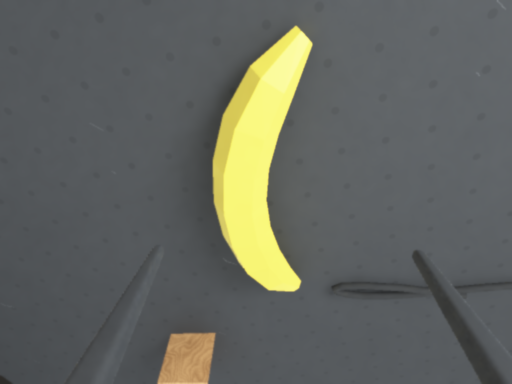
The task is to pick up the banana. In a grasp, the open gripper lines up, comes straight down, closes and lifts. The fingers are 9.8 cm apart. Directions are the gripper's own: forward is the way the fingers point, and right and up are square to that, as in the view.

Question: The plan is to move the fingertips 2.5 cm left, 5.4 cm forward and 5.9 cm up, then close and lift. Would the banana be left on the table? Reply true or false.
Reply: true

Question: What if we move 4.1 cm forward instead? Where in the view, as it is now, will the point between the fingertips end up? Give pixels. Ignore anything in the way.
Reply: (282, 194)

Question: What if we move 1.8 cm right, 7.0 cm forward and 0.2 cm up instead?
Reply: (310, 164)
